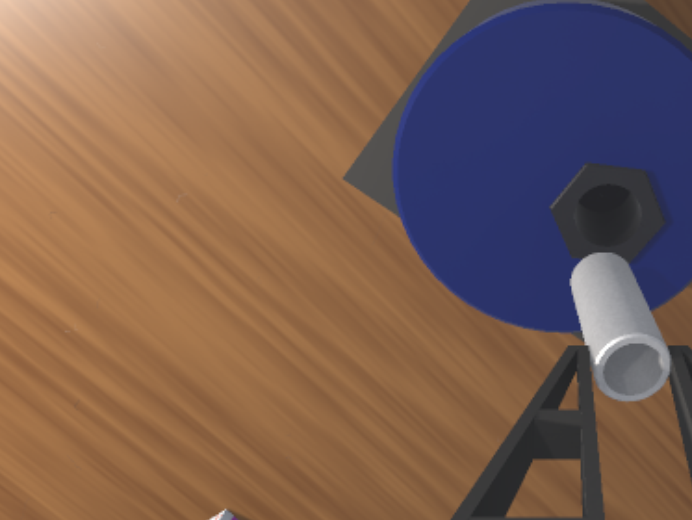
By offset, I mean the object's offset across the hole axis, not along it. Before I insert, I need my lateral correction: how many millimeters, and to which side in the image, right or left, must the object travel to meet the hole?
3.8 mm, right
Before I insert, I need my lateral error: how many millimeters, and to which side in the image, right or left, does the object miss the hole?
3.8 mm, left
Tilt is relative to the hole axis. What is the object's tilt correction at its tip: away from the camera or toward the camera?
The tip needs 1.6° away from the camera.
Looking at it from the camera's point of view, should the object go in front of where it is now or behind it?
front
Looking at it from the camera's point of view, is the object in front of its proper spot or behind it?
behind
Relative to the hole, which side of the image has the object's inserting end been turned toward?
Left
